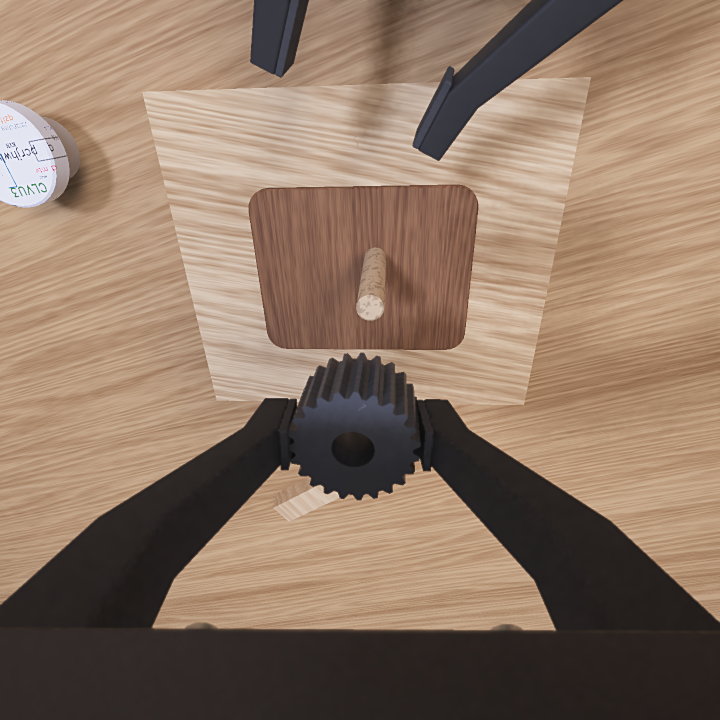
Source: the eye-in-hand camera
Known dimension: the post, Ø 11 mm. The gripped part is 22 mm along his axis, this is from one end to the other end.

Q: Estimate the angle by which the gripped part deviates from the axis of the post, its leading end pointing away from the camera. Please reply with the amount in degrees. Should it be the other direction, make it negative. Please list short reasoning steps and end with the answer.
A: If it were straight, the gripped part would be seen about 37° from end-on
It's seen about 33° from end-on
Its rear end leans 37 - 33 = 4° toward the camera, so its leading end points away from the camera
So: 4
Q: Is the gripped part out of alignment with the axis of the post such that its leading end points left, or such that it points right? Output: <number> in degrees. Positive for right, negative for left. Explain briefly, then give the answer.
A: Leading end at (359, 404)
20 mm back along its center line: (353, 445)
If it were straight, that would be at (354, 449)
The difference has a component of 1.6 px left
At about 3.8 px/mm, that's 1.6 / 3.8 = 0.4 mm
Its rear end leans asin(0.4 / 20) = 1° that way, so its leading end points right
So: 1
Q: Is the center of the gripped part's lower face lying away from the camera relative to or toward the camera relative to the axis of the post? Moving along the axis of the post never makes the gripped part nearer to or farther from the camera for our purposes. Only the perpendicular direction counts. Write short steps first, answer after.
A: Leading end at (359, 404), post at (370, 309)
Gap along the axis ≈ 50.6 mm
Pushed straight on, it lands at (367, 327)
Its miss has a component of 18.8 px away from the camera
Scale that way ≈ 2.29 px/mm
Offset = 18.8 / 2.29 = 8.2 mm
So: away
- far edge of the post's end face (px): (369, 319)
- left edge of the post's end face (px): (358, 307)
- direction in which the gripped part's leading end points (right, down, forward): [0.08, -0.45, 0.89]
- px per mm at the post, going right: 2.6
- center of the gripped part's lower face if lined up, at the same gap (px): (362, 381)
